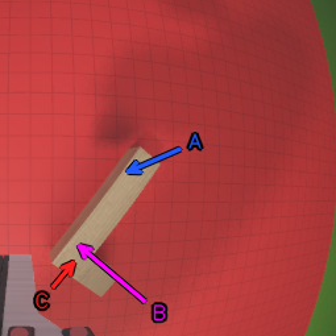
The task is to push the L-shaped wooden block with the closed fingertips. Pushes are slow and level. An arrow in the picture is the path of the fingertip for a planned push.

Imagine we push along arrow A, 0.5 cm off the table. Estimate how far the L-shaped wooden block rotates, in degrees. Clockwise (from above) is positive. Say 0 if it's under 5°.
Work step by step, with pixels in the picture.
The push goes from (179, 149) to (128, 171).
In the picture, it goes mostly left.
The center of mass is at (101, 224).
The push's line passes above the center of mass.
Pushing left, above the center of mass, turns it counterclockwise.
Answer: -18
